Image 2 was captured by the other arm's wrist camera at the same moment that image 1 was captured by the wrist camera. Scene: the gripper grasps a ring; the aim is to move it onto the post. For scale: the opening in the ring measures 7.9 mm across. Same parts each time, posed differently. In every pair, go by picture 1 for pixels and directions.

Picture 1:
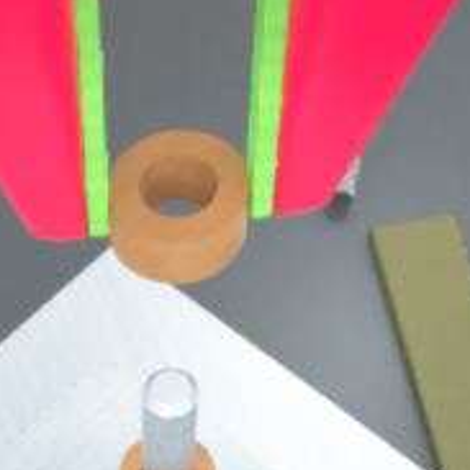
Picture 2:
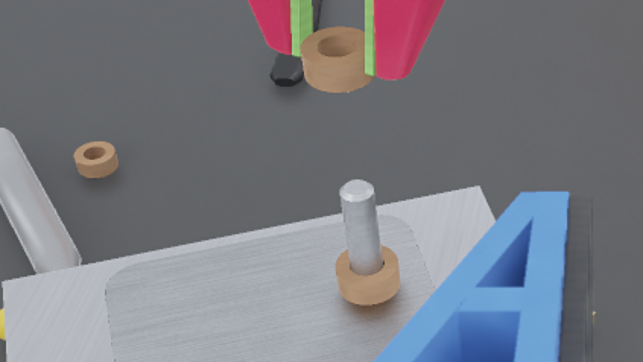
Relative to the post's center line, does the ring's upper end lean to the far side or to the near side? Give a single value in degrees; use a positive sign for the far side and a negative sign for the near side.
0.0

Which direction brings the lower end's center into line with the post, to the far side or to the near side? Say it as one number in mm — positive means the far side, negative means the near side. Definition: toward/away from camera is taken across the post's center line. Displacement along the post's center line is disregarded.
0.0

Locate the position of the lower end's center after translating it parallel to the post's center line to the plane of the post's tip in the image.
[170, 387]

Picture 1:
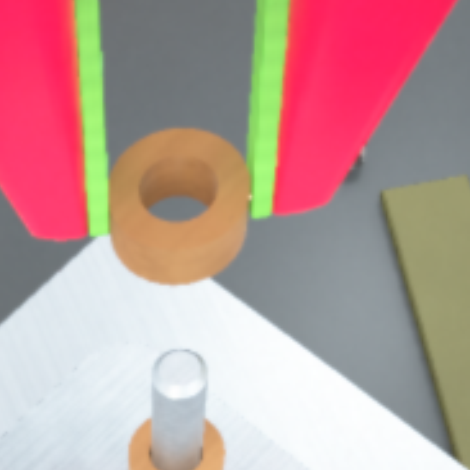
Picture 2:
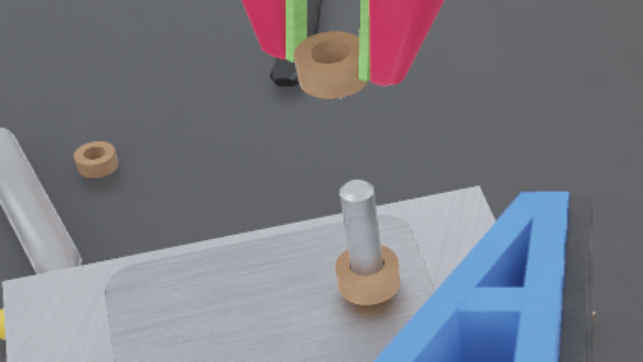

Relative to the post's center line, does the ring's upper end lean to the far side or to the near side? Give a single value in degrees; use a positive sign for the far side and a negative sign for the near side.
-2.6

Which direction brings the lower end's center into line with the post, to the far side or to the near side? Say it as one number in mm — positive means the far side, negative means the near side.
+0.9

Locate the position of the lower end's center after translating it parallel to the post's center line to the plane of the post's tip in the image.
[172, 374]

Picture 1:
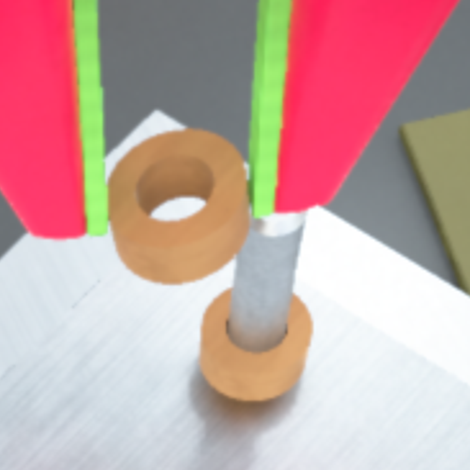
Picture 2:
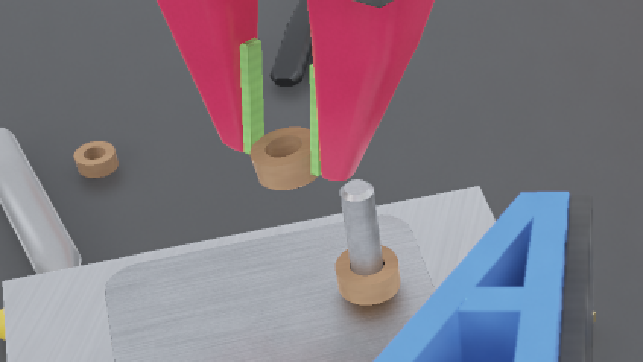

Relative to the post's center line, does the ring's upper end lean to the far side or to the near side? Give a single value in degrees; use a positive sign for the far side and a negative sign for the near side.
-2.8

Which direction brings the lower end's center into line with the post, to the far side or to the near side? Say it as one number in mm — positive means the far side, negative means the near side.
+8.6

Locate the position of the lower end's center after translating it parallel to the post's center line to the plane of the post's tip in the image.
[179, 261]

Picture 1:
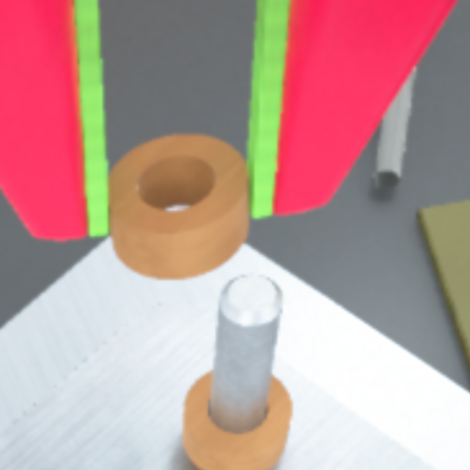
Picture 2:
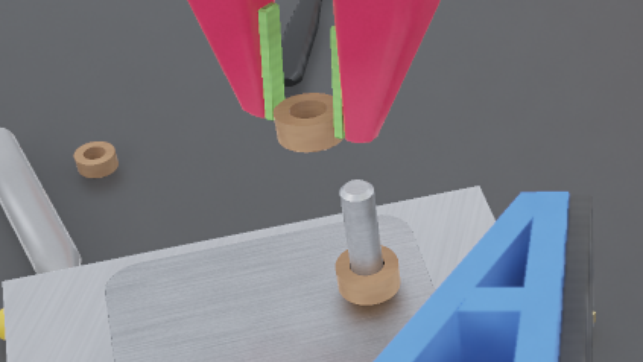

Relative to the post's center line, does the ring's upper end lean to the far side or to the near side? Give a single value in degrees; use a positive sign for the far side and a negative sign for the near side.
+4.7

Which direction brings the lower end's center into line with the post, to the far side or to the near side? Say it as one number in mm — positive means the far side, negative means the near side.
+2.3

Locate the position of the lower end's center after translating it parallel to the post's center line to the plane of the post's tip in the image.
[176, 307]

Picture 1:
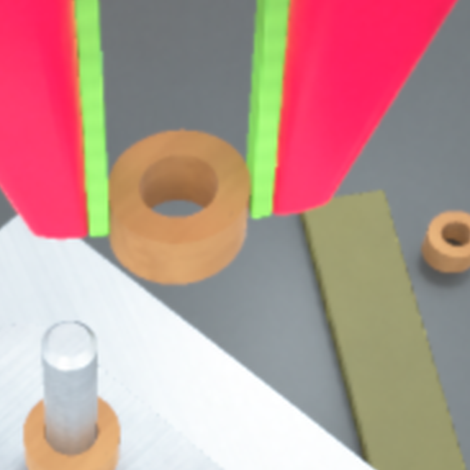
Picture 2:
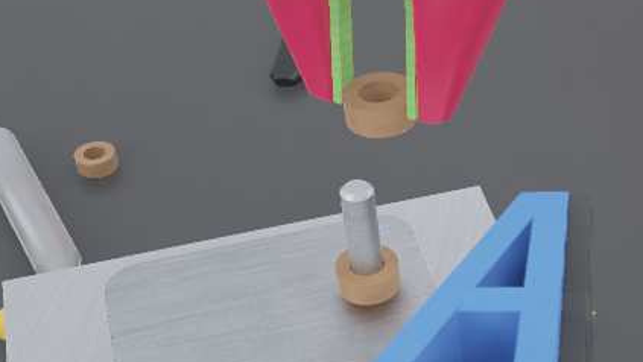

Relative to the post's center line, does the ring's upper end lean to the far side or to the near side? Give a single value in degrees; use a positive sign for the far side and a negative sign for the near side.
+0.7

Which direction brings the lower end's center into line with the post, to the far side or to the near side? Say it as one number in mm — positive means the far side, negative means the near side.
+3.3

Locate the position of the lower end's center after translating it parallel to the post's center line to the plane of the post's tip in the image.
[162, 363]
